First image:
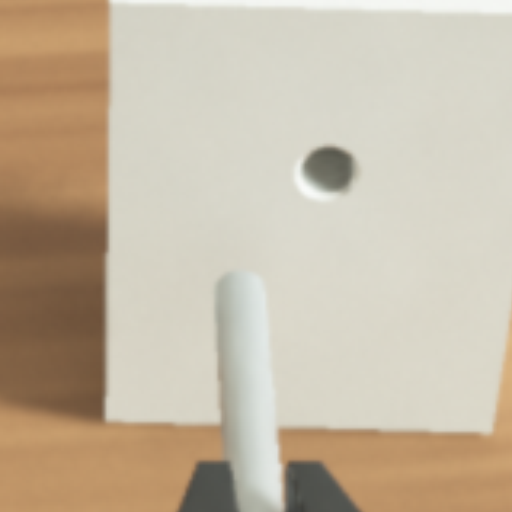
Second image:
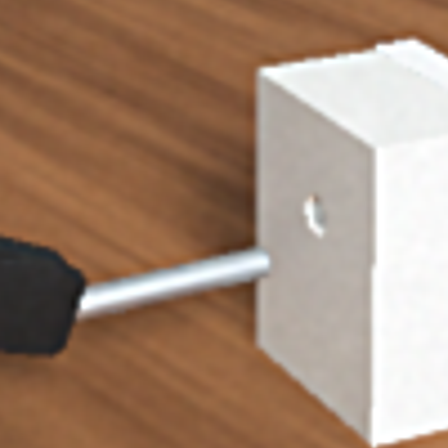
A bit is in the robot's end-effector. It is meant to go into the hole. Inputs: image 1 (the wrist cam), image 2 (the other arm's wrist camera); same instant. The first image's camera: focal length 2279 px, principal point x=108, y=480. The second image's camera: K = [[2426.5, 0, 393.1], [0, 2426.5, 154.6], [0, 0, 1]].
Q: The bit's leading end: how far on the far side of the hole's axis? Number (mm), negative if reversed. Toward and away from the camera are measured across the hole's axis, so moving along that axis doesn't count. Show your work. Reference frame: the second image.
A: The second image: leading end at x=265, y=261, hole at x=316, y=214
The first image: leading end at x=238, y=287, hole at x=327, y=173
Let g be the gap along the axis, d the offset away from the second image's camera, and s the offset downward in the second image
s ≈ 4.3 mm
In the second image it looks 7.1 mm out along the axis: 0.9 g + 0.43 d = 7.1
In the first image it looks -6.9 mm across the axis (right is positive): -0.95 d + 0.31 s = -6.9
Solving: g = 3.7 mm, d = 8.7 mm
Final answer: 8.7

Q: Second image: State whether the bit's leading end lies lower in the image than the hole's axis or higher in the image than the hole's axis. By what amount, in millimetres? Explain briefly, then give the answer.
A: Leading end at x=265, y=261, hole at x=316, y=214
Gap along the axis ≈ 3.8 mm
Pushed straight in, it lands at x=293, y=256
Its miss has a component of 36.1 px down in the image
Scale that way ≈ 8.35 px/mm
Offset = 36.1 / 8.35 = 4.3 mm
Final answer: Lower, 4.3 mm
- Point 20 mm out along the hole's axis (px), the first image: x=338, y=344
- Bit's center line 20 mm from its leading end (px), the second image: x=114, y=296
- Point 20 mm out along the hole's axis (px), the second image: x=160, y=244
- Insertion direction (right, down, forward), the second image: [0.87, -0.16, 0.46]
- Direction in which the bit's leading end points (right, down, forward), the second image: [0.86, -0.18, 0.48]
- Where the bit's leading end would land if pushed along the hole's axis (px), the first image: x=238, y=257
